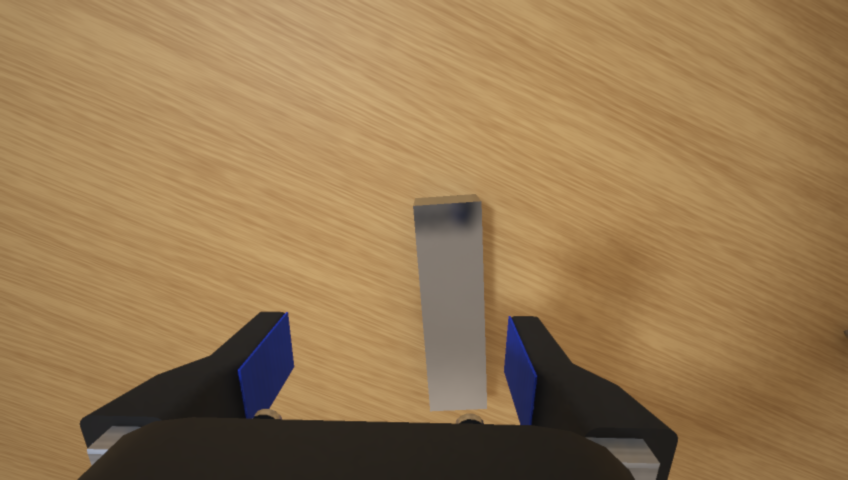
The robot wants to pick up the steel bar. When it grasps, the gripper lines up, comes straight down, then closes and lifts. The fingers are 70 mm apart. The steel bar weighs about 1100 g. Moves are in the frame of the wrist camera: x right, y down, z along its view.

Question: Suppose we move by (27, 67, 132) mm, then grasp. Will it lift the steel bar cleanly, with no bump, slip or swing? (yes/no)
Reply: no
